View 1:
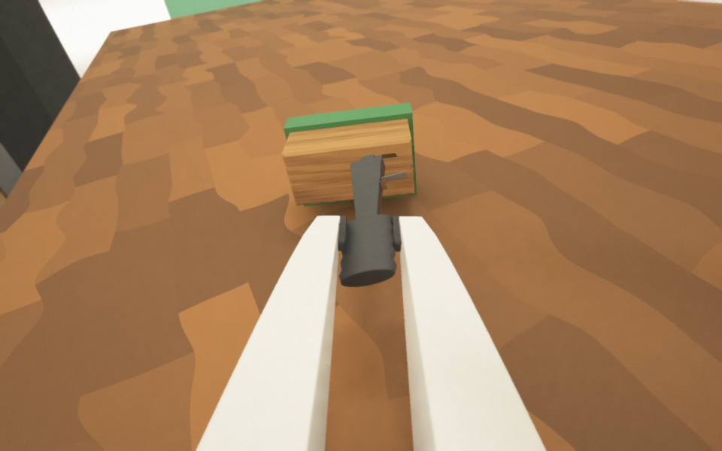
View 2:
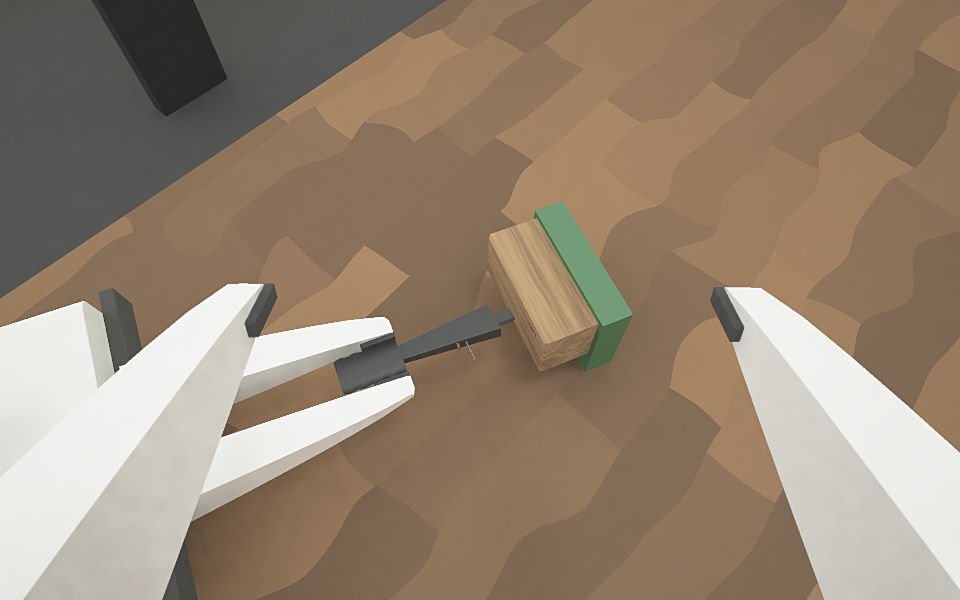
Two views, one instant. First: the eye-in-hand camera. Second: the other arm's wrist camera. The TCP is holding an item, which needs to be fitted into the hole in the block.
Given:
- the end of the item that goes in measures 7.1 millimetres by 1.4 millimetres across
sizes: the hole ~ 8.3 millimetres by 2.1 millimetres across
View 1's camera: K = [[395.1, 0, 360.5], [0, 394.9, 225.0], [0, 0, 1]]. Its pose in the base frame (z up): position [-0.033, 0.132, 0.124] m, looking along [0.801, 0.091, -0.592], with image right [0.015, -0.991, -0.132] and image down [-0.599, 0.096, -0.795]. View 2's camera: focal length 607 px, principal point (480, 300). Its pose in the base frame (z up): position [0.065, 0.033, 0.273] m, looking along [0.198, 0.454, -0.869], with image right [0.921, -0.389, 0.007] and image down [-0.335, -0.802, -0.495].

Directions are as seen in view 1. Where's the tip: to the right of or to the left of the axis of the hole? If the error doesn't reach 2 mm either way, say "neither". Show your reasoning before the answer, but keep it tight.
Tip at (367, 156), hole at (388, 156)
Gap along the axis ≈ 5.9 mm
Pushed straight in, it lands at (367, 150)
Its miss has a component of 20.5 px to the left
Scale that way ≈ 2.17 px/mm
Offset = 20.5 / 2.17 = 9.4 mm
Answer: left

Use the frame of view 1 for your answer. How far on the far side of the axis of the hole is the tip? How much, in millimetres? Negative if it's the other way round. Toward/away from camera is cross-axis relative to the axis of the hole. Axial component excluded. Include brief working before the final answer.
View 1: tip at (367, 156), hole at (388, 156)
View 2: tip at (512, 313), hole at (532, 330)
Let g be the gap along the axis, d the offset away from view 1's camera, and s the offset to the right in view 1
s ≈ -9.5 mm
In view 1 it looks -0.7 mm out along the axis: 0.45 g + 0.89 d + 0.05 s = -0.7
In view 2 it looks 5.7 mm out along the axis: 0.97 g + 0.25 d - 0.09 s = 5.7
Solving: g = 5.8 mm, d = -3.2 mm
Answer: -3.2

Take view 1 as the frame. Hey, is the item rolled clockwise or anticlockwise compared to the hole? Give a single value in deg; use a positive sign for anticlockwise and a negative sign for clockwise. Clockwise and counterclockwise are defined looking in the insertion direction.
+10
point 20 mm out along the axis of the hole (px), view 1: (390, 177)
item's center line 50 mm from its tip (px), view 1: (367, 222)
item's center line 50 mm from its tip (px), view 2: (402, 354)
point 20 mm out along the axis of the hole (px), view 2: (490, 346)
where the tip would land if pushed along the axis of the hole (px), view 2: (524, 308)

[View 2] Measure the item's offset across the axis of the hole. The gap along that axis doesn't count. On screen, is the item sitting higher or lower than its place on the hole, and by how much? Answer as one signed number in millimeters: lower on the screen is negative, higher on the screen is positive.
+10.0 mm
